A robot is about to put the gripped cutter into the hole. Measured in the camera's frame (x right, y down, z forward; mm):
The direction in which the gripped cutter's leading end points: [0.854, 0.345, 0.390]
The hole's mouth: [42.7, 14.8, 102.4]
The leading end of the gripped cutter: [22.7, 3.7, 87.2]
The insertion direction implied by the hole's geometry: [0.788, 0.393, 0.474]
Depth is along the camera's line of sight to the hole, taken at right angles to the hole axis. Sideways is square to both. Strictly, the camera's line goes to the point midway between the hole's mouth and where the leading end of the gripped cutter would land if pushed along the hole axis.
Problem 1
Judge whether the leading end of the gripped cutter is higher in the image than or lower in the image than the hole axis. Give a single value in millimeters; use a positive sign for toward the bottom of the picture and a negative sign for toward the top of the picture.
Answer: -1

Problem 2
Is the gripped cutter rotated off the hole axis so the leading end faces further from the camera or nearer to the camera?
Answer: nearer

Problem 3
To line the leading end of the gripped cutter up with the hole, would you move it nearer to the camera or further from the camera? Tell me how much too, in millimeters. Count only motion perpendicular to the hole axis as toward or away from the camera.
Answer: further, 2 mm

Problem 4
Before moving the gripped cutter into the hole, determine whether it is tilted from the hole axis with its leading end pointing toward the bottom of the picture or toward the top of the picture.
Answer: up
